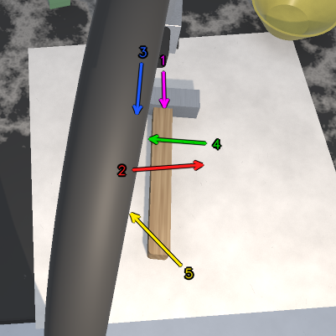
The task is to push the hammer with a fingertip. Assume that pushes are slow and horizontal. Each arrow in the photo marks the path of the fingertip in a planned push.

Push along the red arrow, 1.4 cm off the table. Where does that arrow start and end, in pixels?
From (133, 169) to (201, 164)

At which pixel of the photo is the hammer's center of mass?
(164, 109)

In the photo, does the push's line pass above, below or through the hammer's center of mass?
Below it

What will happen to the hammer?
It slides, and turns counterclockwise by about 40° (seen from above).
